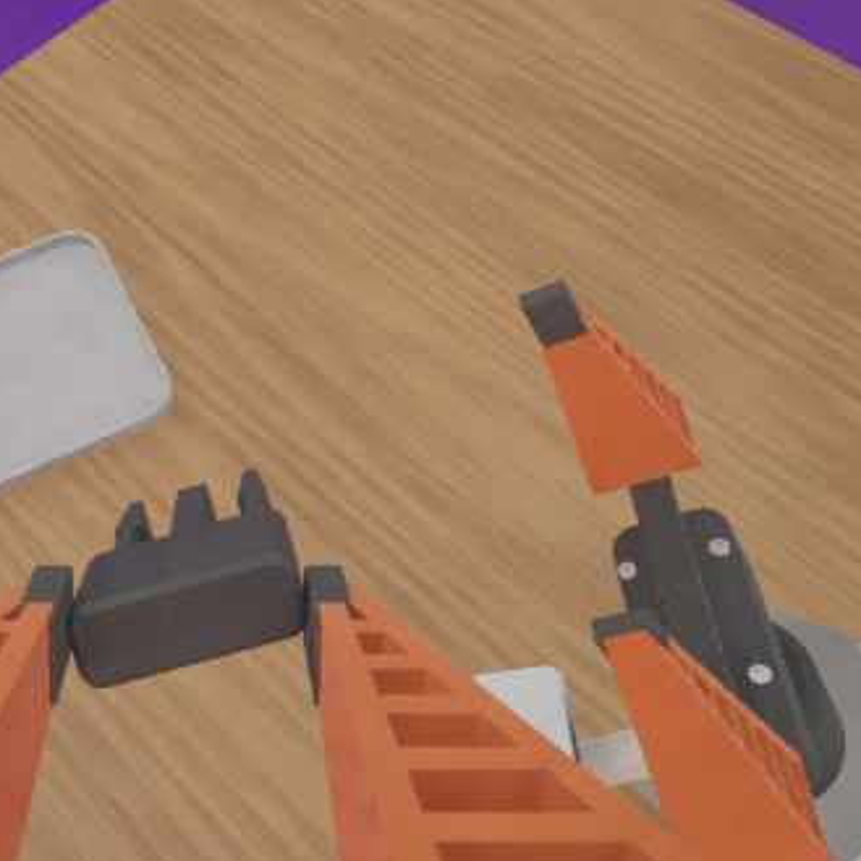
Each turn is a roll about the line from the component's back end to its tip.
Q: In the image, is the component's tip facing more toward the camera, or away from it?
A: Away
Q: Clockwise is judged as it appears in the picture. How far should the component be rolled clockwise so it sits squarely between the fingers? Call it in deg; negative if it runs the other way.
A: +16
